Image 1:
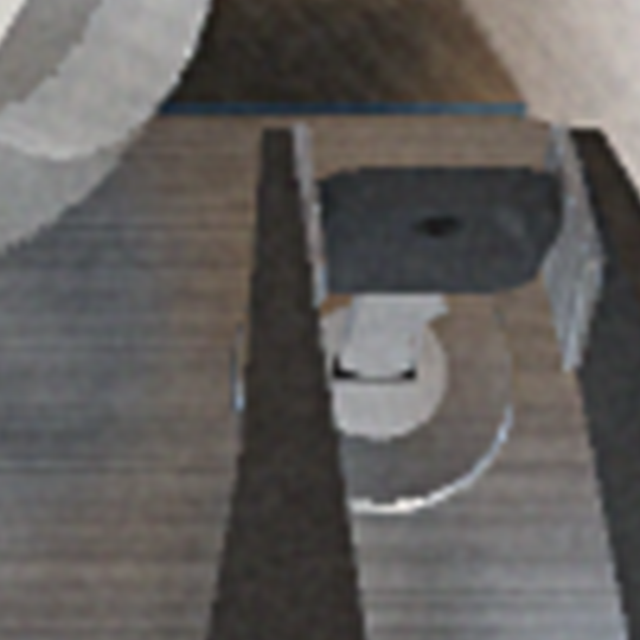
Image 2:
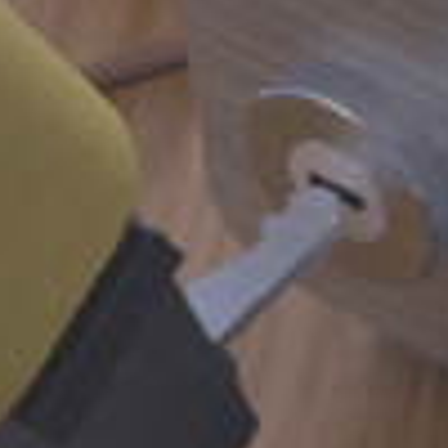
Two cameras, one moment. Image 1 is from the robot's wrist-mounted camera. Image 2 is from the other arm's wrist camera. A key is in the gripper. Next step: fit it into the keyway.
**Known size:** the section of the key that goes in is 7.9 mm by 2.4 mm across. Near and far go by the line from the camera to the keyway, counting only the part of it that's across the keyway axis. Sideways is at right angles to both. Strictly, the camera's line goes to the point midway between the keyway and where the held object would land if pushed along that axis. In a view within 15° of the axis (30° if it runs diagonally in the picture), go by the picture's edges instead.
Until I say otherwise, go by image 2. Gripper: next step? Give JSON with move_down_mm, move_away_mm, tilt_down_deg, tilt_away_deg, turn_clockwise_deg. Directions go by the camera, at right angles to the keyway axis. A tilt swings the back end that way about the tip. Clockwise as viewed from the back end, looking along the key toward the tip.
{"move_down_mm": 0.1, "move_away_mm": 0.0, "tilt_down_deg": 0, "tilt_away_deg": 0, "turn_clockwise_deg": 0}
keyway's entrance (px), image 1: [374, 368]
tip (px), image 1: [377, 365]
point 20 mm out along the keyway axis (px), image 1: [401, 300]
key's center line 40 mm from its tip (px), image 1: [436, 211]
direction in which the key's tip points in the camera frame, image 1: [0.00, 0.43, 0.90]
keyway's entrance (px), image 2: [337, 191]
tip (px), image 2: [329, 197]
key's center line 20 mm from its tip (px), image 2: [217, 305]
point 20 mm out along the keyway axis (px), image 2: [224, 299]
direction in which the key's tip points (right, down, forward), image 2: [0.60, -0.64, 0.47]
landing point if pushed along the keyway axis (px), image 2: [336, 191]
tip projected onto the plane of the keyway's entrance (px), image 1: [375, 369]

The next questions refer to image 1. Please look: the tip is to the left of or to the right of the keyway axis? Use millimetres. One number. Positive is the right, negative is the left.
0.1
